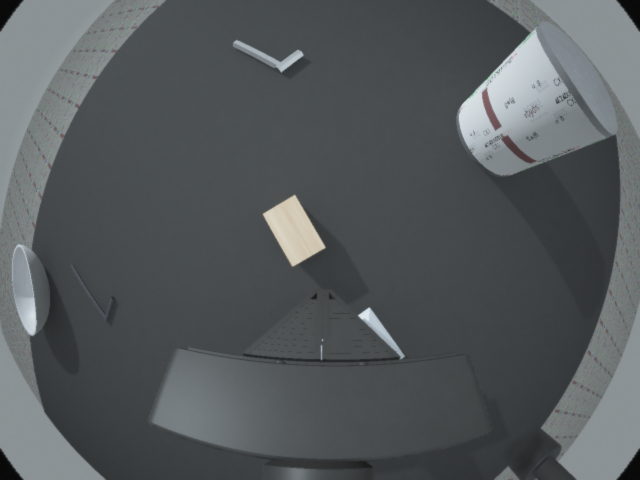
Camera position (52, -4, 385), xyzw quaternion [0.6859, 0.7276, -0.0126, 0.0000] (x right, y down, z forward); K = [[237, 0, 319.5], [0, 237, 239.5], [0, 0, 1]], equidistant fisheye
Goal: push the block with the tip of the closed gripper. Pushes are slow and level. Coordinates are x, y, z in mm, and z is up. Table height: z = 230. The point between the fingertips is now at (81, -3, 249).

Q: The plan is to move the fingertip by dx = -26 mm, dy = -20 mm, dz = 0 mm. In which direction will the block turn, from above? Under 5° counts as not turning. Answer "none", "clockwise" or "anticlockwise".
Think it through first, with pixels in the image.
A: The push goes from (323, 293) to (291, 247).
In the image, it goes mostly up.
The center of mass is at (295, 231).
The push's line passes left of the center of mass.
Pushing up, left of the center of mass, turns it clockwise.
Answer: clockwise

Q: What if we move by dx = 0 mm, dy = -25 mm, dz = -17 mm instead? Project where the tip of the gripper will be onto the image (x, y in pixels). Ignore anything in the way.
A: (284, 285)
